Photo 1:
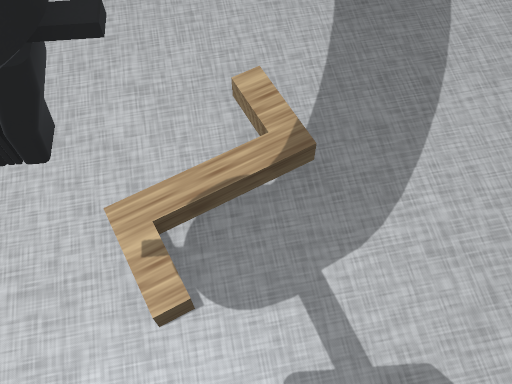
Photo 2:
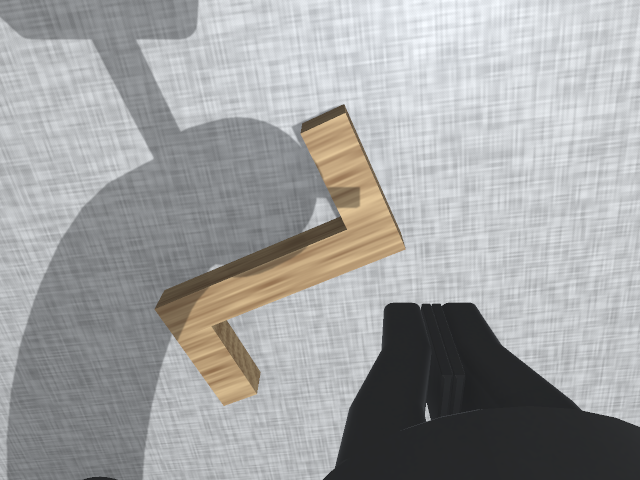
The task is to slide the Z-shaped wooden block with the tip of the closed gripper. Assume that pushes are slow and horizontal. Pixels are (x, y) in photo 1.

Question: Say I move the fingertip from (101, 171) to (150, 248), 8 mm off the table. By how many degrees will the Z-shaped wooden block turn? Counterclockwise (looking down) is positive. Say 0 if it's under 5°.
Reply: 25
